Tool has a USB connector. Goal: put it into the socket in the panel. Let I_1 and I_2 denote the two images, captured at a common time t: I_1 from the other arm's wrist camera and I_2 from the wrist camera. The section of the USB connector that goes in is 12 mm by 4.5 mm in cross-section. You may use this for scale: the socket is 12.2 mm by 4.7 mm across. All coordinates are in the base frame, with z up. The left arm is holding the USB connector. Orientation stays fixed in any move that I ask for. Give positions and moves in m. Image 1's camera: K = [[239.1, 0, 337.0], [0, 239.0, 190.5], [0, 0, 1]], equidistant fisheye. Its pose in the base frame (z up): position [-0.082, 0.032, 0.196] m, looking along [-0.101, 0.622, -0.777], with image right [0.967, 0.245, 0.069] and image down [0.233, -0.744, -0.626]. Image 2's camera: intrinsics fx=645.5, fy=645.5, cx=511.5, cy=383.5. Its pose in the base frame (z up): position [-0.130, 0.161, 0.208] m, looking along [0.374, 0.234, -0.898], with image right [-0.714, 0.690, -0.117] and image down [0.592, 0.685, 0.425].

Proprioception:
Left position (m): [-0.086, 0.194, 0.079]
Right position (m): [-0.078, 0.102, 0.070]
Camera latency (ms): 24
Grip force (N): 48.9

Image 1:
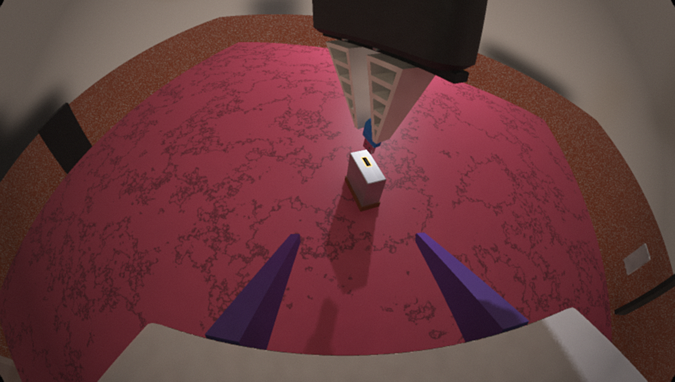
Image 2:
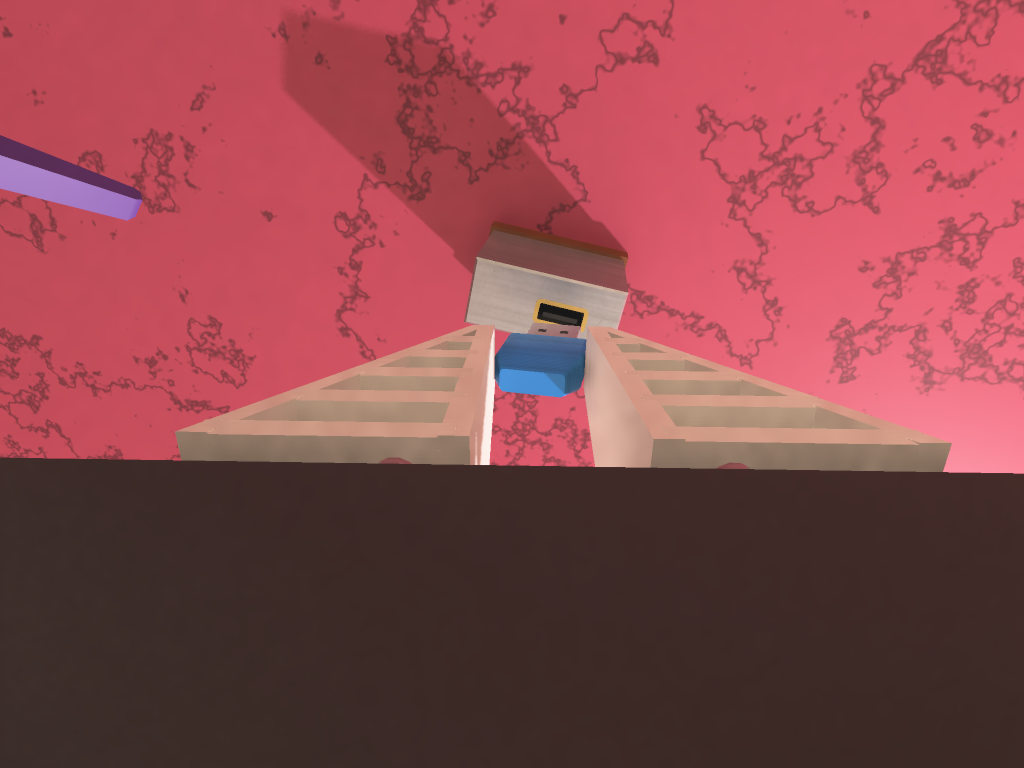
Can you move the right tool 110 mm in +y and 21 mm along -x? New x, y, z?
[-0.099, 0.212, 0.070]
